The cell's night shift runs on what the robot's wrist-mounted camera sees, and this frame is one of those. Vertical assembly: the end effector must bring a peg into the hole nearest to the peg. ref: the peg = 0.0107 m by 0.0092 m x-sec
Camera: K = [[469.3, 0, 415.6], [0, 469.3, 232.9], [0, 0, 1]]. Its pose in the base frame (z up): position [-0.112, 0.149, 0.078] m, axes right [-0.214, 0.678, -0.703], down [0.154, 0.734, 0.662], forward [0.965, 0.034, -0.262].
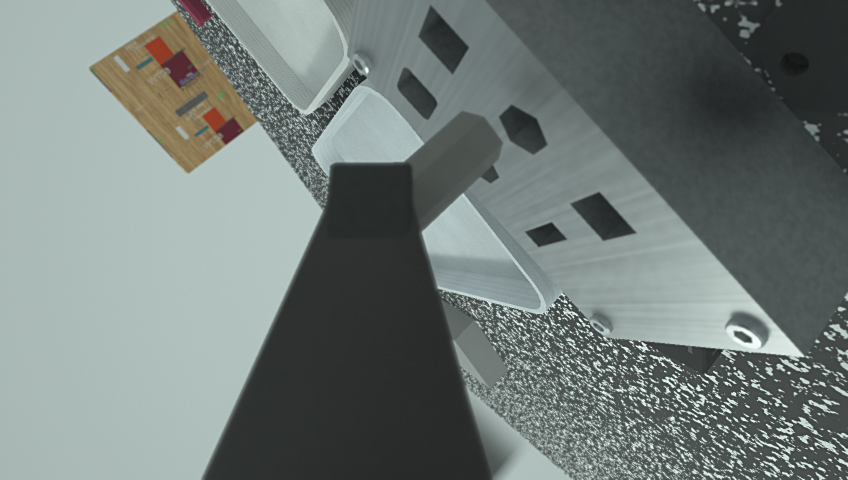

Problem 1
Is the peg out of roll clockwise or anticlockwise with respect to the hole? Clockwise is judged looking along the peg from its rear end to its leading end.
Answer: Anticlockwise

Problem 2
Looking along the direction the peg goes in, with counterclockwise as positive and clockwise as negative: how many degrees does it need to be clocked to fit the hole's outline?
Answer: -19°

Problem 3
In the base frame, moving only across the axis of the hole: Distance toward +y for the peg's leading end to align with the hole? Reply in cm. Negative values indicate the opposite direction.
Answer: 0.44

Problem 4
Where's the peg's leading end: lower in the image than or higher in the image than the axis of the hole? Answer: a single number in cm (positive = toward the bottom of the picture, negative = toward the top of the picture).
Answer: -0.44

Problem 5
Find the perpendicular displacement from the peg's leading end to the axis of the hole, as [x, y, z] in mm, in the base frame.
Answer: [0.6, 4.4, 0.0]

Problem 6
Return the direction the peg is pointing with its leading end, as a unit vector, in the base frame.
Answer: [0.00, 0.00, -1.00]
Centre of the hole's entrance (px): [522, 130]
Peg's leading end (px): [480, 135]
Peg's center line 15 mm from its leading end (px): [420, 190]
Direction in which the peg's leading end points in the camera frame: [0.70, -0.66, 0.26]
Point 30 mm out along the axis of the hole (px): [404, 241]
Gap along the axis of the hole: 0.72 cm
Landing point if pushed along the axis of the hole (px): [507, 110]
